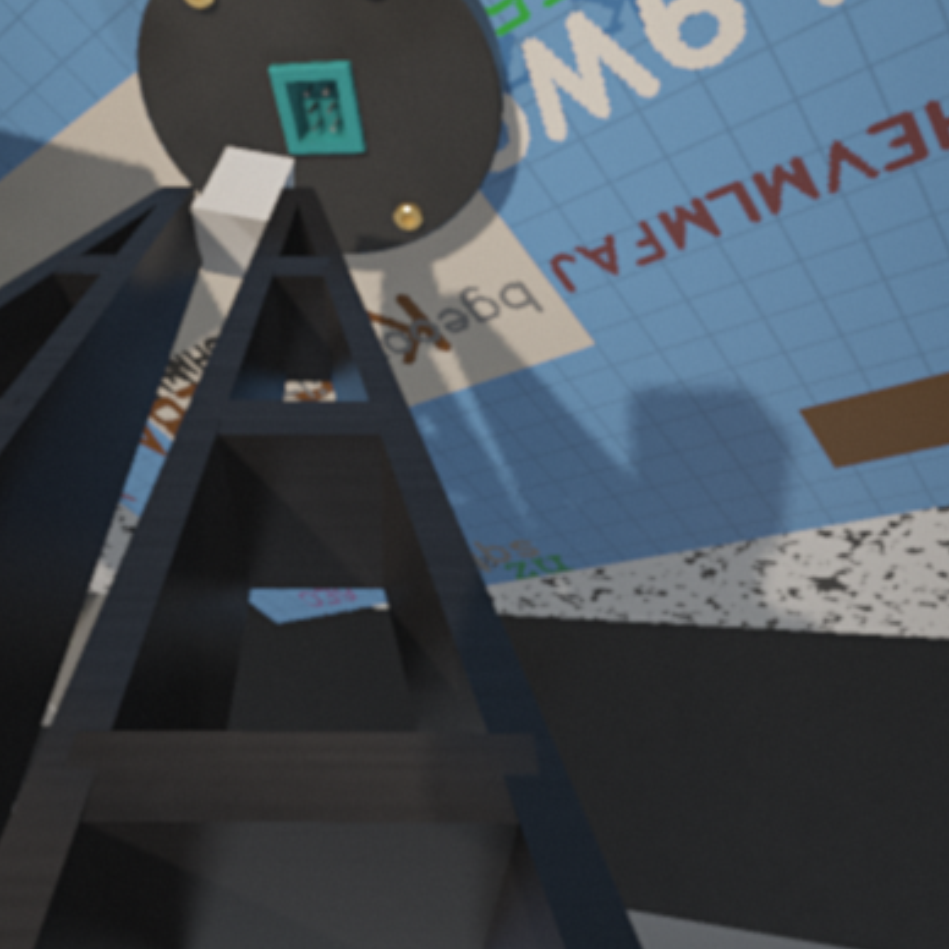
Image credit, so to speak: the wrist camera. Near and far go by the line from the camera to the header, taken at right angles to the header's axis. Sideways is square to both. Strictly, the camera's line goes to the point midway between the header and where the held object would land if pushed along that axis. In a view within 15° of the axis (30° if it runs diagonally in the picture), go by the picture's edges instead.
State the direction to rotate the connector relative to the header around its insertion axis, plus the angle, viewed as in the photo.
counterclockwise, 16°
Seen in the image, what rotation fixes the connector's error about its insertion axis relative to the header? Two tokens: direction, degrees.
anticlockwise 16
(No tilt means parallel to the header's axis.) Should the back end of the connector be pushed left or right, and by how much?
Left, 7°
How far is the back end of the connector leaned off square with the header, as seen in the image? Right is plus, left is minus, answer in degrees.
7°
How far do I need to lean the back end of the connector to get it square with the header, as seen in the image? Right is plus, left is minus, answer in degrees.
-7°
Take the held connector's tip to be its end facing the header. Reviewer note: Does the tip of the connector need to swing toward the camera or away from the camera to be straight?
The tip needs to swing 9° away from the camera.
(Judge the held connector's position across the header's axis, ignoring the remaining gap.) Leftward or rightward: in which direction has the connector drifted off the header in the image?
Leftward
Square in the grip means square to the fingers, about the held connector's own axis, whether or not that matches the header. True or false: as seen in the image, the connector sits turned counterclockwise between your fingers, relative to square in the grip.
False
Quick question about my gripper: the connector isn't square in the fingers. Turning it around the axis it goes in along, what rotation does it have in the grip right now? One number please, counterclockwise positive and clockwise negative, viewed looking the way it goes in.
-6°
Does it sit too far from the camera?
No.
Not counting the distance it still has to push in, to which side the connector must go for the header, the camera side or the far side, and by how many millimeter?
To the far side, 1.5 mm.
